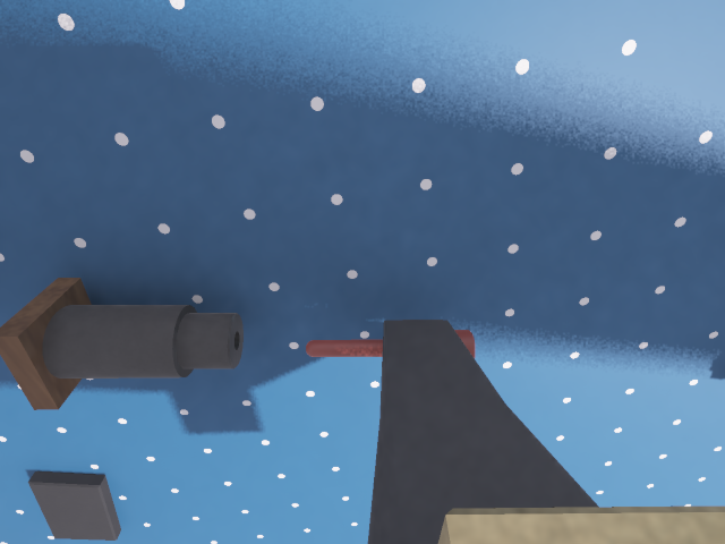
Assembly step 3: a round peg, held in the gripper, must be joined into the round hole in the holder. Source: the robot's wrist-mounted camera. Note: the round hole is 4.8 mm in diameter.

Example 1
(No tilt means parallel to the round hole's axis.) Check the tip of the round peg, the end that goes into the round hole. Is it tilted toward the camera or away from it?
Away from it
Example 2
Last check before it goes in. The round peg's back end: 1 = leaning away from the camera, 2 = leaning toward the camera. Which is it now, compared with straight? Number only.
2
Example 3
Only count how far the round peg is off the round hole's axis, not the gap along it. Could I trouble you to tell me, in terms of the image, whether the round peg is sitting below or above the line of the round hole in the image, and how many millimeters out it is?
Below, 2.1 mm
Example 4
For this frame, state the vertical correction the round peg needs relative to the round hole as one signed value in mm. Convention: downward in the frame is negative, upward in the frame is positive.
+2.1 mm
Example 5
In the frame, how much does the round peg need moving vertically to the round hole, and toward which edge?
2.1 mm, toward the top edge
